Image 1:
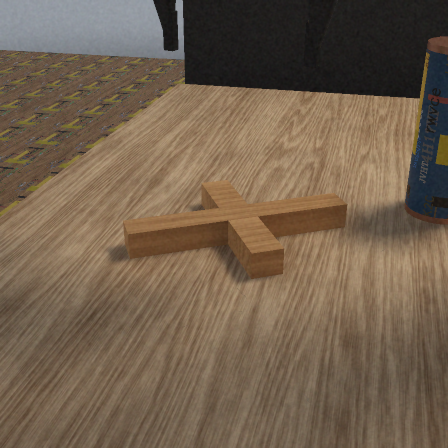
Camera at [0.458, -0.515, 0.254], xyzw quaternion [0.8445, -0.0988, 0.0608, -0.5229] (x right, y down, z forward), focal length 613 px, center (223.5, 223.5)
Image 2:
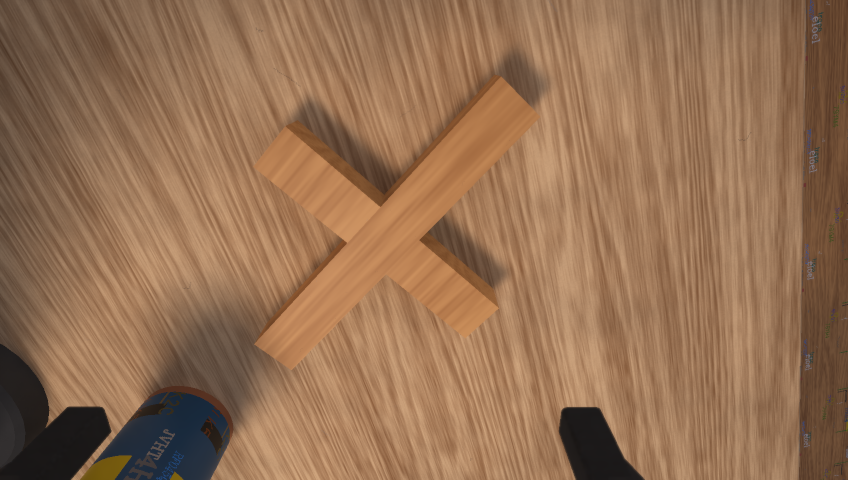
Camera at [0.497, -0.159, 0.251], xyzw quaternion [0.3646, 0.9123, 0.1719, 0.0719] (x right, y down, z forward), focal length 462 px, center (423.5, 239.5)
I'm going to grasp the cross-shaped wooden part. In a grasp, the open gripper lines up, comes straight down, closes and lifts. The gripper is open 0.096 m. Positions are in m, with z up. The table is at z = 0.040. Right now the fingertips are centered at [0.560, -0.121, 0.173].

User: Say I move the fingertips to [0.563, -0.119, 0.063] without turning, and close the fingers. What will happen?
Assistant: The fingers miss it, and close on air.

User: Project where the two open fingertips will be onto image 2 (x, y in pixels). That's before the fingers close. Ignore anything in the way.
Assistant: [270, 242] and [489, 241]
